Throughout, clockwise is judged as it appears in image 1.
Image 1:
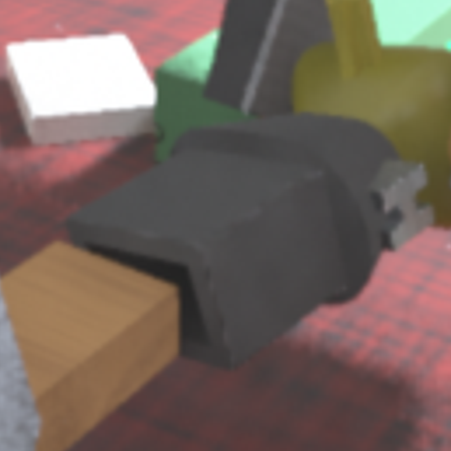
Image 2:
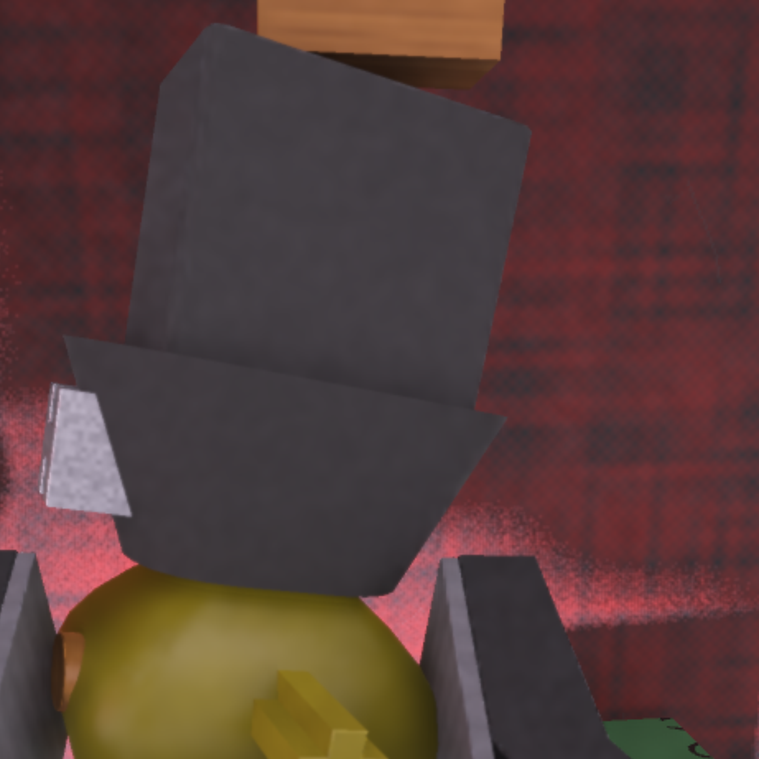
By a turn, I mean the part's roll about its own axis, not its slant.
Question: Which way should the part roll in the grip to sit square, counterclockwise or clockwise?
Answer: clockwise
